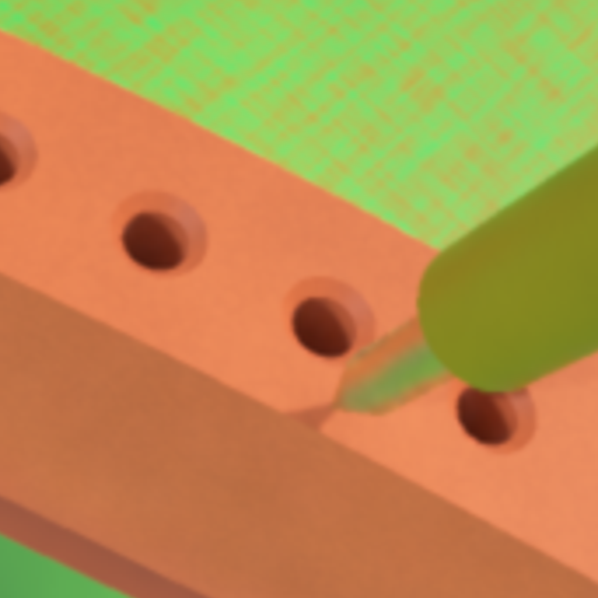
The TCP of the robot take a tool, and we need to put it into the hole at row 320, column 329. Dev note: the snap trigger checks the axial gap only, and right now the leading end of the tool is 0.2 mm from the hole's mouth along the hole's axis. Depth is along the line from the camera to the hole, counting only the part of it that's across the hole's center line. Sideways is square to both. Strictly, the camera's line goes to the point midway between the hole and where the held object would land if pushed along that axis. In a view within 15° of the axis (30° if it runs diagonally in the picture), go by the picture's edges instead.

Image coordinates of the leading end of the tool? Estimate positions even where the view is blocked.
(334, 406)
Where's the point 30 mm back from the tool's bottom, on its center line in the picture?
(516, 299)
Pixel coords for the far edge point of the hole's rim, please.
(347, 298)
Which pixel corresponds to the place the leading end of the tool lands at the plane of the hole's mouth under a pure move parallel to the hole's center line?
(333, 407)
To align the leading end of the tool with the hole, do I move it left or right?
Left
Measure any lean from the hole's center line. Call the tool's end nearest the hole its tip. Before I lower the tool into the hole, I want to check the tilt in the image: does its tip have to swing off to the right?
Yes
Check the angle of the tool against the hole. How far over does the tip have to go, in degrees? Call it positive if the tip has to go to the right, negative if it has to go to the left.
+8°
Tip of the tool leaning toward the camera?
No
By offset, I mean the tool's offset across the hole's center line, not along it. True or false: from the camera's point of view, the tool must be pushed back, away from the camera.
True
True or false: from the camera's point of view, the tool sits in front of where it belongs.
True
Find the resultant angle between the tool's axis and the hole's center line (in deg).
10°
